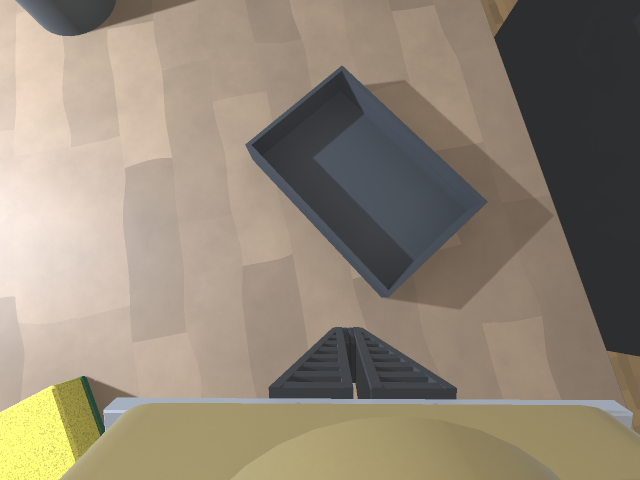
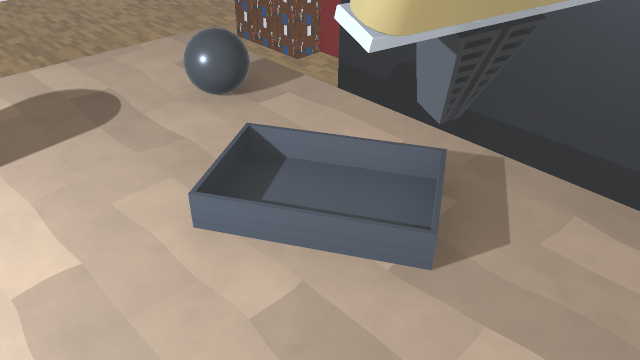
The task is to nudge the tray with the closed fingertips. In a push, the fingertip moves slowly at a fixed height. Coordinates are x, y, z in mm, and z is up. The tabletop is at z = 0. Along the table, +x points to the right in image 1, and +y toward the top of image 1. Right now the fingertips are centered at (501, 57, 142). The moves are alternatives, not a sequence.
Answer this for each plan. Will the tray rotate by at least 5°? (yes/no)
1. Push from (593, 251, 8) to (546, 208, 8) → no
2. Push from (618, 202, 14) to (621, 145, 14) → yes
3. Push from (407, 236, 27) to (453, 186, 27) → yes
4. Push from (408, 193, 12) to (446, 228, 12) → yes
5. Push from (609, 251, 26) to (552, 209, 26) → no
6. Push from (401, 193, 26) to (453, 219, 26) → yes
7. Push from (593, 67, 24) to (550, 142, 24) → no
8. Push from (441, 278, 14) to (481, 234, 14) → no
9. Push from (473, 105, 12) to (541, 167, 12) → yes
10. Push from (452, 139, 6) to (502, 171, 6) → no
